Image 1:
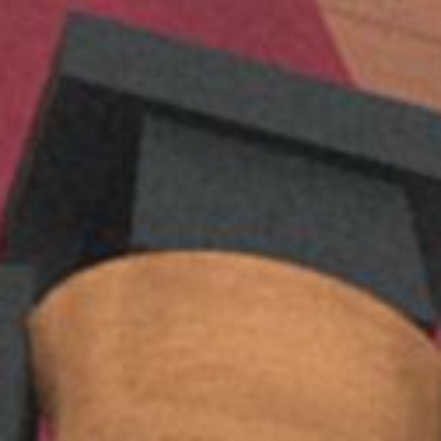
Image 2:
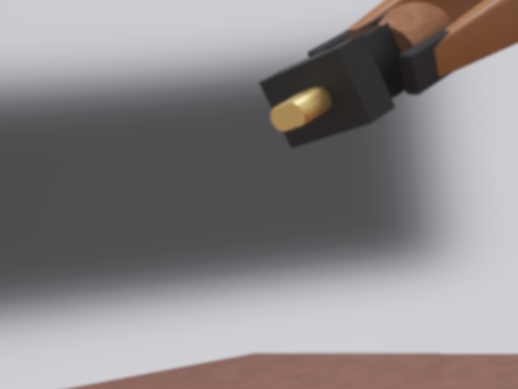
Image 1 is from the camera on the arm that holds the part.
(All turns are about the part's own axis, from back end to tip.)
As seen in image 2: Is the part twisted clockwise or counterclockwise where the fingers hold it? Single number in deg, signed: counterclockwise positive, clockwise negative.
18
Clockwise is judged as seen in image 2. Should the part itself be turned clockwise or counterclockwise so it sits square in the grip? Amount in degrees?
18° clockwise
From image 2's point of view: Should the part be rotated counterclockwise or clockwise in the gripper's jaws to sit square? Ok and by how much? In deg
18° clockwise
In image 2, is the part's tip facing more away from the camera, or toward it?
Toward
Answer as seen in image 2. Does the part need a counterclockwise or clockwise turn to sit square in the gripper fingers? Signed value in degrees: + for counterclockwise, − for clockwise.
-18
